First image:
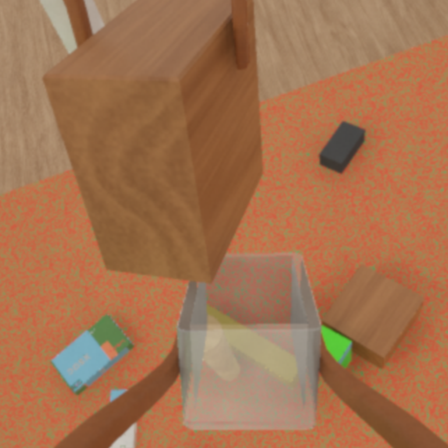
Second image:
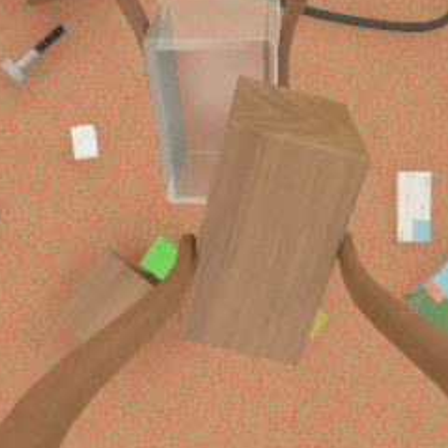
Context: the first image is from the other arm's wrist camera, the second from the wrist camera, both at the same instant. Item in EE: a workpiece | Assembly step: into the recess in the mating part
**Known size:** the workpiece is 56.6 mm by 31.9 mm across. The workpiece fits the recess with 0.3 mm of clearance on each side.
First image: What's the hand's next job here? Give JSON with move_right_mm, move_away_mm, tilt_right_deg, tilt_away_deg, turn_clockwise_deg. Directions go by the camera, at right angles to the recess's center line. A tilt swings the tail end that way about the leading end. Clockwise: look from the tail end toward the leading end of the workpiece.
{"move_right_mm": 17.4, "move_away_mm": -4.1, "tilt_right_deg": 5, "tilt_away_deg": 20, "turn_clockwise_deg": -16}
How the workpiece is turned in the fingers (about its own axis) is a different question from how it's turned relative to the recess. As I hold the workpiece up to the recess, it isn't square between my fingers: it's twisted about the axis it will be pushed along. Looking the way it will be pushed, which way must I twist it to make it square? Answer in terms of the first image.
Counterclockwise
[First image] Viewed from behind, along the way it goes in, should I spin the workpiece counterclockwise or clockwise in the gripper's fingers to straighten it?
counterclockwise
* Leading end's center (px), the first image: [191, 219]
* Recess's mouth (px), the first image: [248, 285]
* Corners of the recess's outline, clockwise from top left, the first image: [204, 256], [292, 255], [308, 323], [189, 324]
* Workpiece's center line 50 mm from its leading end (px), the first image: [162, 52]
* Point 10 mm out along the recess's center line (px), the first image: [248, 255]
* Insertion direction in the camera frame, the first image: [0.03, 0.90, 0.43]
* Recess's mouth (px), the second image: [215, 129]
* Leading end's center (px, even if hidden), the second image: [266, 178]
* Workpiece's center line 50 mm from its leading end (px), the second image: [267, 244]
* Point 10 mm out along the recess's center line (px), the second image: [212, 148]
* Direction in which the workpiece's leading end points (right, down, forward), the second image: [0.03, -0.40, 0.91]
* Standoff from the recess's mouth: 21.2 mm
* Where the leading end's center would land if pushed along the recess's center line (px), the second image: [269, 138]
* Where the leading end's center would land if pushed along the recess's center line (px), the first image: [195, 282]
